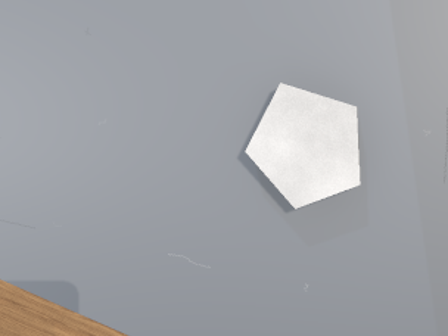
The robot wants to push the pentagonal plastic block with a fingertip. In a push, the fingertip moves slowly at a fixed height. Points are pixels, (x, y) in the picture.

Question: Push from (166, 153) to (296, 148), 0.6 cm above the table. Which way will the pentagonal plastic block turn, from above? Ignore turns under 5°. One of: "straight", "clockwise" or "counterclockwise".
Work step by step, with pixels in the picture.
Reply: In the picture, it goes mostly right.
The center of mass is at (309, 148).
The push's line passes through the center of mass.
Pushing right, through the center of mass, slides it with almost no turn.
Answer: straight
